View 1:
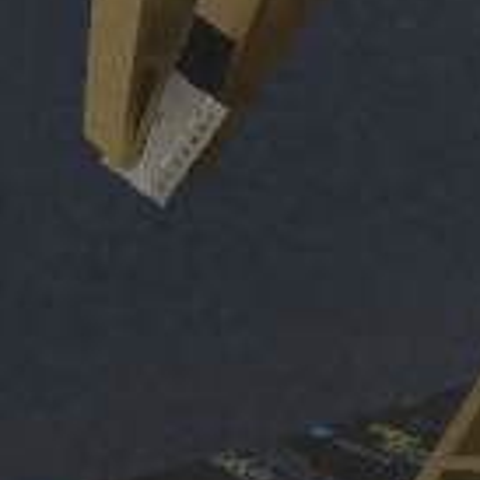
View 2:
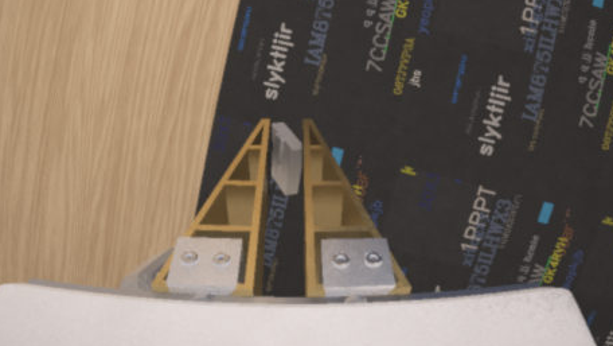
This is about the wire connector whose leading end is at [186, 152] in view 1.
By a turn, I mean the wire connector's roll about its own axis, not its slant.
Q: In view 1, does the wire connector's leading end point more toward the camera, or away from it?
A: toward
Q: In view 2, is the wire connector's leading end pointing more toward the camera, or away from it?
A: away
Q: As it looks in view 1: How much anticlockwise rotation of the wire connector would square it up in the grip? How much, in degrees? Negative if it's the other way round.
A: 24
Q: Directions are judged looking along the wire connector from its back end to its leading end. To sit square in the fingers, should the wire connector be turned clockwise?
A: yes
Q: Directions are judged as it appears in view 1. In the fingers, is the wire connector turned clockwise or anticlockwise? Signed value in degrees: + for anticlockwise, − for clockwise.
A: -24
